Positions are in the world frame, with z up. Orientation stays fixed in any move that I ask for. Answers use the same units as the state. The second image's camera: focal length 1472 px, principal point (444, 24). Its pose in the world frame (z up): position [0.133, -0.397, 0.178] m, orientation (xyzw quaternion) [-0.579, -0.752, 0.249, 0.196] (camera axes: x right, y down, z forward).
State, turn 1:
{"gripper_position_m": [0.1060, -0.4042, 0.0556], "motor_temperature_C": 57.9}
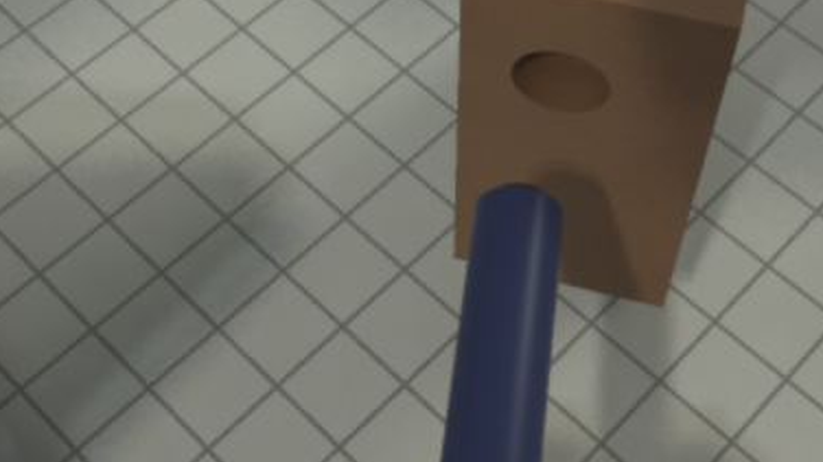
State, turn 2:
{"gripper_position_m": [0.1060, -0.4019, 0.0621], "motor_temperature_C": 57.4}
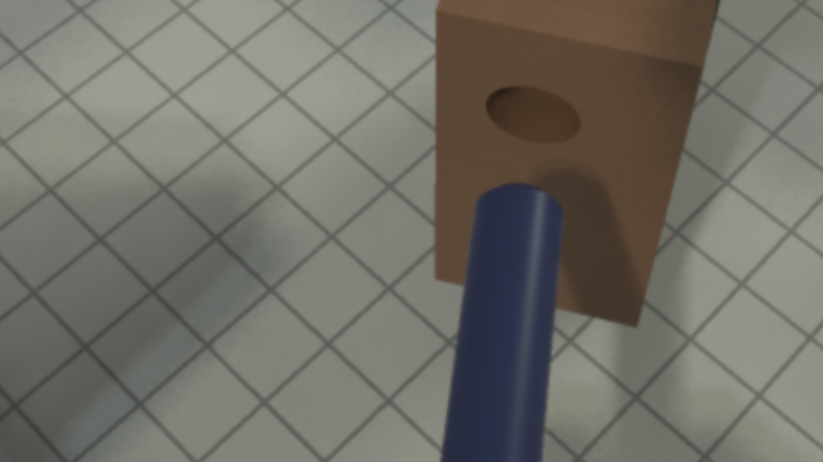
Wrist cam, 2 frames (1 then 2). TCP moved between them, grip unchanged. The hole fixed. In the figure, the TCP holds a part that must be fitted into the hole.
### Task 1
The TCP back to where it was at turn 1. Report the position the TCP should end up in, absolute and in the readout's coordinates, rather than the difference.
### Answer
[0.1060, -0.4042, 0.0556]
